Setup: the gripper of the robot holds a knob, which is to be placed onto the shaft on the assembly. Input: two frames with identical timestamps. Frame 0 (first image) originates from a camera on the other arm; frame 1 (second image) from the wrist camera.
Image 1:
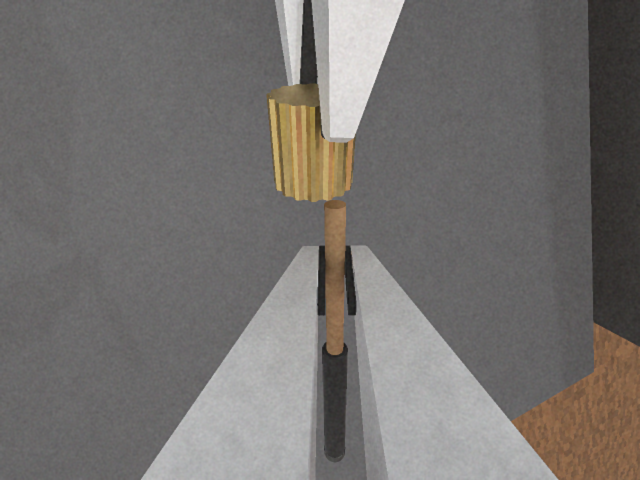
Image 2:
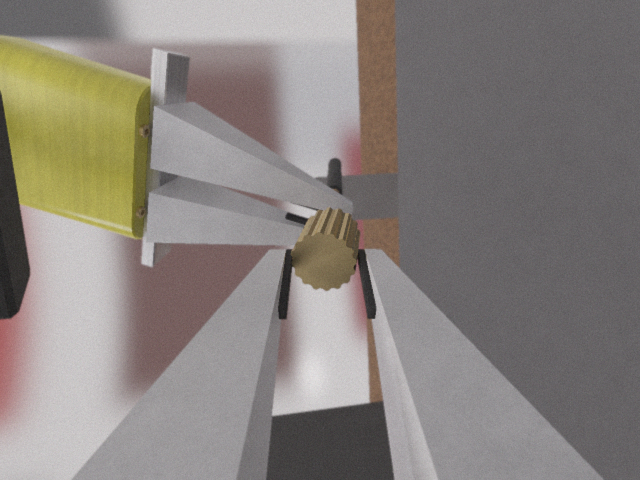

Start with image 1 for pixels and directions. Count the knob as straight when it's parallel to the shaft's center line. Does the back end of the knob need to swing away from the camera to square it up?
Yes

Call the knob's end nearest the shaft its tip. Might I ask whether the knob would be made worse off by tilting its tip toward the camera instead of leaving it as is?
No
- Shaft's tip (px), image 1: (335, 204)
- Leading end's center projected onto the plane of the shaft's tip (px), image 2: (332, 226)
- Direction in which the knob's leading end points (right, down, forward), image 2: [0.16, -0.43, 0.89]
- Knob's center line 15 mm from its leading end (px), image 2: (326, 252)
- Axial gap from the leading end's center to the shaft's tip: 7.2 mm
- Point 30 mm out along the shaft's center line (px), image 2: (330, 282)
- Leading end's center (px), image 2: (332, 233)
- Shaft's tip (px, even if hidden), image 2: (332, 240)

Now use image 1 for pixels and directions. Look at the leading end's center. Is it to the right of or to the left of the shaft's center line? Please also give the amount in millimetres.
Left, 5.7 mm
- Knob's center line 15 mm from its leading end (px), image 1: (312, 124)

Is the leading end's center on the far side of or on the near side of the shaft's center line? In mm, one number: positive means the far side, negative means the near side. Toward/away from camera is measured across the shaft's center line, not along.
-1.6

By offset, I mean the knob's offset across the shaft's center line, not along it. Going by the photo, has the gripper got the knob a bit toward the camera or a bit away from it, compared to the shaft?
A bit toward the camera, 1.6 mm.
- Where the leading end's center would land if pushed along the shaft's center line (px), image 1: (314, 207)
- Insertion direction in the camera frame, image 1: [0.02, 0.86, 0.52]

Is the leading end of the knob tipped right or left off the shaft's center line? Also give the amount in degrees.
Left, 1 deg
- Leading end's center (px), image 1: (313, 182)

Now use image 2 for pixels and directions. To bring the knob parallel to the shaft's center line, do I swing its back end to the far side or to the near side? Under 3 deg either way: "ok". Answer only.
ok
